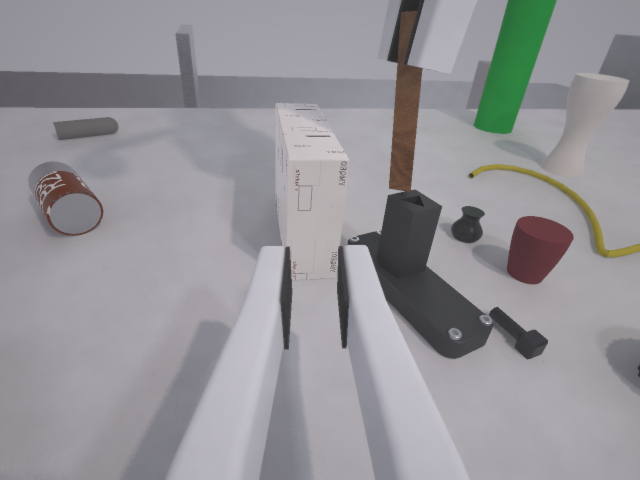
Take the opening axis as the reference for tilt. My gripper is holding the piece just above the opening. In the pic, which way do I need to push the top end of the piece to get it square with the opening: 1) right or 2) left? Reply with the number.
1
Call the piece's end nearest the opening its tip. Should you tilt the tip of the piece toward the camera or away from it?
away
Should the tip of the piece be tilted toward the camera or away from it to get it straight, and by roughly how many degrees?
Away from the camera, 7°
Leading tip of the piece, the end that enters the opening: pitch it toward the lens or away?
Away
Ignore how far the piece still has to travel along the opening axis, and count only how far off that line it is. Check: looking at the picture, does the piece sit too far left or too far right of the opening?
Too far left
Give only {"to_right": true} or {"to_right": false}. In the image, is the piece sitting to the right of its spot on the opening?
{"to_right": false}
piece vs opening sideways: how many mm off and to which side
8.3 mm, left
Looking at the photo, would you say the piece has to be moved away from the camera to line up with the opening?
No
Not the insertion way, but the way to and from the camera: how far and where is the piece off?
7.0 mm too far from the camera
